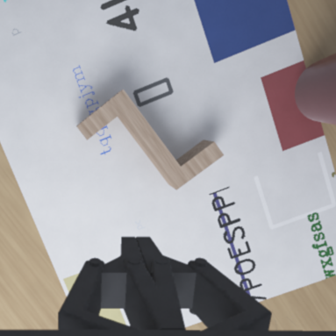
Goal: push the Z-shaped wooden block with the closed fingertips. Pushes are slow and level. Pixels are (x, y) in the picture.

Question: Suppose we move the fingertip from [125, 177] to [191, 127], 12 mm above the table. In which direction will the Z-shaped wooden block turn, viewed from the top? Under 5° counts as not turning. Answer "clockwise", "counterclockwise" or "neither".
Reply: counterclockwise
